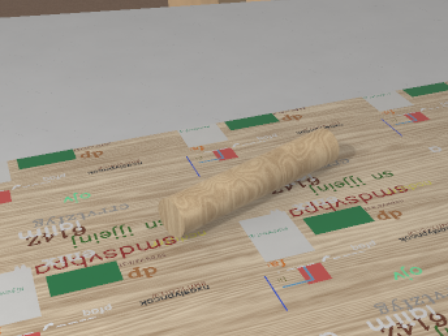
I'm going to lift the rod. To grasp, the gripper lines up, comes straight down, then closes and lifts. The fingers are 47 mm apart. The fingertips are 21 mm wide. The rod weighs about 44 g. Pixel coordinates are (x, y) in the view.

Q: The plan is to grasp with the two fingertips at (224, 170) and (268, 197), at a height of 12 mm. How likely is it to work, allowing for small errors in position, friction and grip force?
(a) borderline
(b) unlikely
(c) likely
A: c
